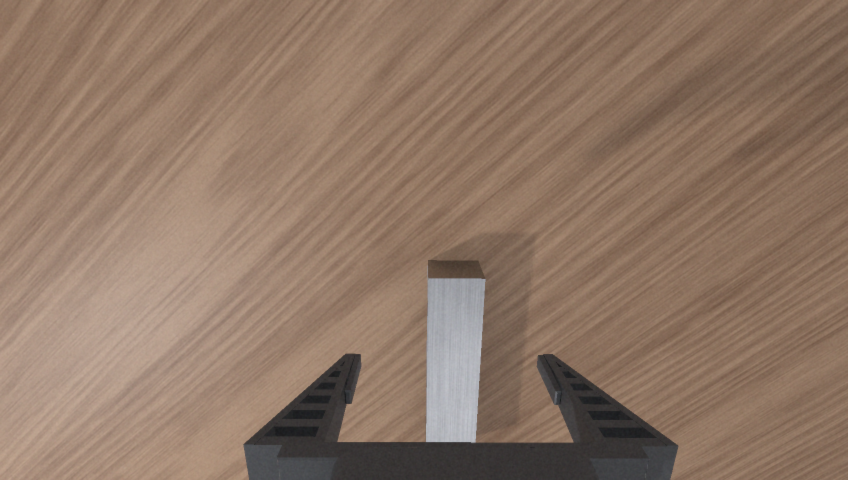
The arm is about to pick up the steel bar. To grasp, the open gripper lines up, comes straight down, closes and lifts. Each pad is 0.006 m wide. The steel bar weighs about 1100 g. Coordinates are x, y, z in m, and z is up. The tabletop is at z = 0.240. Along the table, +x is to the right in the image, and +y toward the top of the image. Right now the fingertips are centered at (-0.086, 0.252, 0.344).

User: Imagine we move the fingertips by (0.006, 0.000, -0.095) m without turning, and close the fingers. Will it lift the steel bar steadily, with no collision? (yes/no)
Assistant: no

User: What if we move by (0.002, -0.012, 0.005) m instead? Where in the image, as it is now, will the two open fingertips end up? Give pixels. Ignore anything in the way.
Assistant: (366, 394) and (543, 395)

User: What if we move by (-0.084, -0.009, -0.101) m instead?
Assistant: (257, 280) and (363, 280)

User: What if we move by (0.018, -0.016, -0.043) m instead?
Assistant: (410, 338) and (545, 339)

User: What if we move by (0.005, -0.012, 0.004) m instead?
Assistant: (372, 392) and (549, 392)
